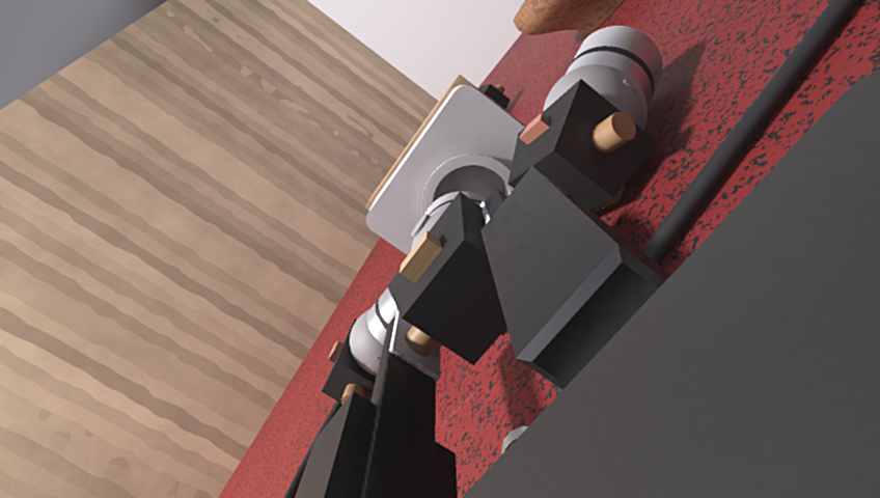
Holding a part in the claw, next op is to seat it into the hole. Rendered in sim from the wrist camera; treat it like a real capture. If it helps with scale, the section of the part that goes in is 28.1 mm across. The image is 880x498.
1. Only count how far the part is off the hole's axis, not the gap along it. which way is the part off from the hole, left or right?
left
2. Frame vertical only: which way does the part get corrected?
Toward the top
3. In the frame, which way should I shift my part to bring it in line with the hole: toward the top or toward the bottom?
top
